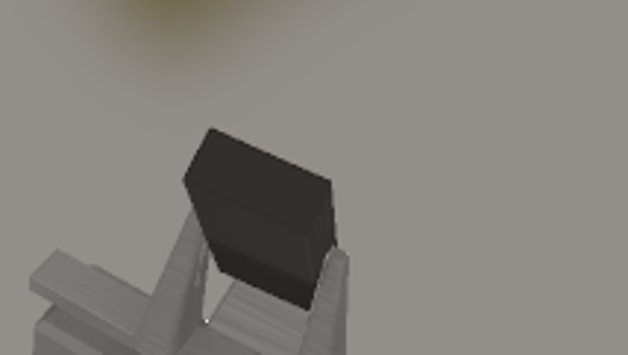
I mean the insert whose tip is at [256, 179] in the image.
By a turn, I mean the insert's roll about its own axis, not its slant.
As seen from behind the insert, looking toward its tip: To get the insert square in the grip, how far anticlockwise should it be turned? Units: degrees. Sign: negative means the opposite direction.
+3
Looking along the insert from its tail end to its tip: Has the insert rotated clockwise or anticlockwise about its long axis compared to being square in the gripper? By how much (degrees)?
Clockwise, 3°
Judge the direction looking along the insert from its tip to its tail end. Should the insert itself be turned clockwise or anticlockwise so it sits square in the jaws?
Clockwise
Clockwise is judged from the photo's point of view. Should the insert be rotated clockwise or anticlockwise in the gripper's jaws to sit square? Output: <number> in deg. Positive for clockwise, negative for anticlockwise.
+3
